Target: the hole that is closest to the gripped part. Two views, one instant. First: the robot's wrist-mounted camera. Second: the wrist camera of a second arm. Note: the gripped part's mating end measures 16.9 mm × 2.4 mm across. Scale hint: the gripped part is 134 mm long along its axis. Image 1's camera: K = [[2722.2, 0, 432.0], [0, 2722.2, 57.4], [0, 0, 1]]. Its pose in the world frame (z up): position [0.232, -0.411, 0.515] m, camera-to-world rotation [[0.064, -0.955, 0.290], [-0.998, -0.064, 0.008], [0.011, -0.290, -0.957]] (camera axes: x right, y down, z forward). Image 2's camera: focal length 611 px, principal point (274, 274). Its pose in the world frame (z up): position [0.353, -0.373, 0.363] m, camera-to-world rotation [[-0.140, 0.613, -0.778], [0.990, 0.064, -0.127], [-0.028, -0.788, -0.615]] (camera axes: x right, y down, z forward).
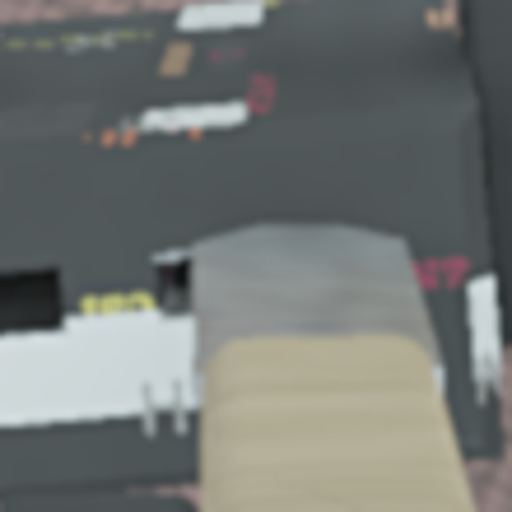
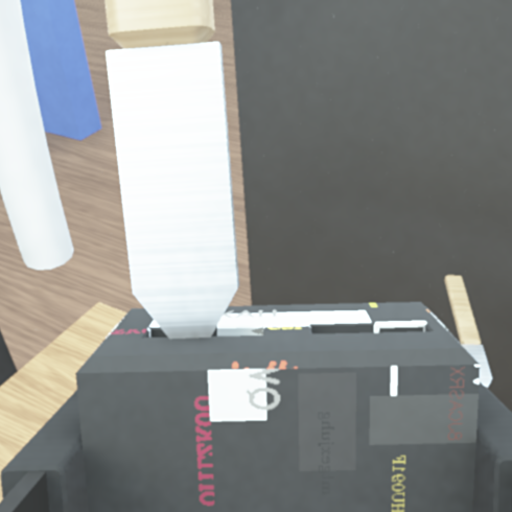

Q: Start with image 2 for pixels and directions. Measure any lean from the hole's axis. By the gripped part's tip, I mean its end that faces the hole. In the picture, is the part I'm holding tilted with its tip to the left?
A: No
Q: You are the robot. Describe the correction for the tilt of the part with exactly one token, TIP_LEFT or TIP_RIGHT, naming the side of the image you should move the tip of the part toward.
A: TIP_LEFT
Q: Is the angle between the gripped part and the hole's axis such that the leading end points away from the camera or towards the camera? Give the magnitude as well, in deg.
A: Towards, 1.3 deg
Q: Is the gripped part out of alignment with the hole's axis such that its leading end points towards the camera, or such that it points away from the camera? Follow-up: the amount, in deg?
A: Towards, 1.3 deg
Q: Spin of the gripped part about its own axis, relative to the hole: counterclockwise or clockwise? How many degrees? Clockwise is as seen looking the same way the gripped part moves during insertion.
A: Clockwise, 4.5 deg
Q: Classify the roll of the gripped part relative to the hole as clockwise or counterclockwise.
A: Clockwise
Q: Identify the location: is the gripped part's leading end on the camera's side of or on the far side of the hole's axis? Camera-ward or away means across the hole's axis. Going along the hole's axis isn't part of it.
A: Camera's side
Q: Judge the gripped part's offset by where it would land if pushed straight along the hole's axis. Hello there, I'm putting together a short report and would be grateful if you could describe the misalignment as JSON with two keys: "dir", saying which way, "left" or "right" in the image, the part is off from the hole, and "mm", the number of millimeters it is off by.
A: {"dir": "left", "mm": 2.4}
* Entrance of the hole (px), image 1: (277, 280)
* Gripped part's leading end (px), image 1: (296, 232)
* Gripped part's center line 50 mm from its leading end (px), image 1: (321, 410)
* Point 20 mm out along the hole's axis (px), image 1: (273, 341)
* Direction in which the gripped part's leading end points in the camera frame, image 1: [-0.08, -0.17, 0.98]
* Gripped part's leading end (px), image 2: (190, 337)
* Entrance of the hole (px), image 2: (205, 331)
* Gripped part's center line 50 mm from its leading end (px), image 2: (160, 11)
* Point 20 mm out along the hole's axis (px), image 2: (199, 213)
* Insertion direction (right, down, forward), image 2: [0.02, 0.98, 0.21]
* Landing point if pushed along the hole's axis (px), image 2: (190, 338)
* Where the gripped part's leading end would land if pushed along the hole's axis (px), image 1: (296, 232)
